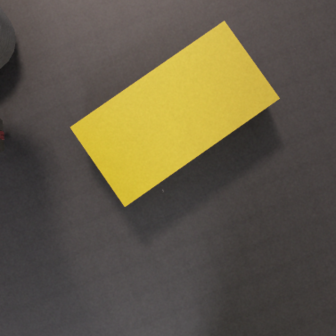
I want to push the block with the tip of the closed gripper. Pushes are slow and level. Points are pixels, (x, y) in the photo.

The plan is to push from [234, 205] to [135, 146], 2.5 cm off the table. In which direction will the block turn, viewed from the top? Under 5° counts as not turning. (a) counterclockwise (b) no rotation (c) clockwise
c
